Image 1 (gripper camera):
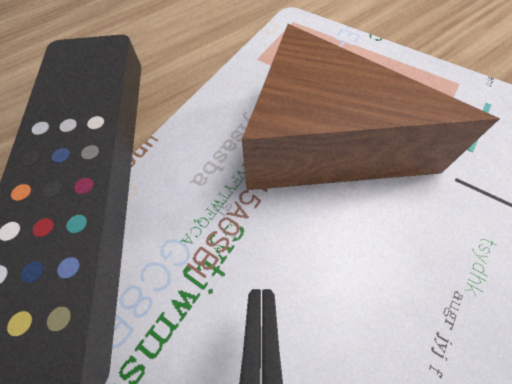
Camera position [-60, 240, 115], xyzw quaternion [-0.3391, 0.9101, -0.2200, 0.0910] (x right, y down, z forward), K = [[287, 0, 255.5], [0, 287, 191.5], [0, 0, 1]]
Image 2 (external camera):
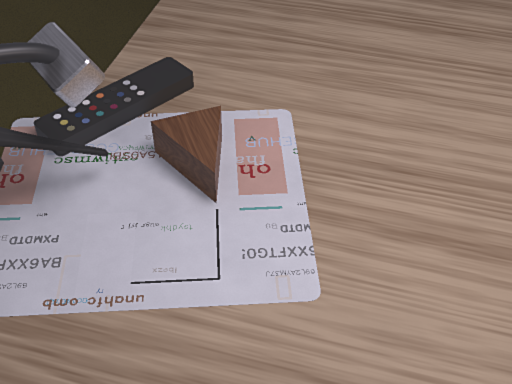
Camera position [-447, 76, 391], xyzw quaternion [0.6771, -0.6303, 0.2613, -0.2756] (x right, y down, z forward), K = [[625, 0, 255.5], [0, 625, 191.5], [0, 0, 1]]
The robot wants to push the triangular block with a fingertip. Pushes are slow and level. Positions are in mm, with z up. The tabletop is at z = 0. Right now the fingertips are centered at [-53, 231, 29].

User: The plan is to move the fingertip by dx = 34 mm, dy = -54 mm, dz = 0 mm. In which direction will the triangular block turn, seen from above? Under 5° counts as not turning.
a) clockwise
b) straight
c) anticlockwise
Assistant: a

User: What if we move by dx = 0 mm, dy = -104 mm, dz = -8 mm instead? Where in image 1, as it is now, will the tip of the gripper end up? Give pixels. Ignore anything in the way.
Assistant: [417, 106]

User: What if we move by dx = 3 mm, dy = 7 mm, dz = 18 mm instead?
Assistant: [230, 296]
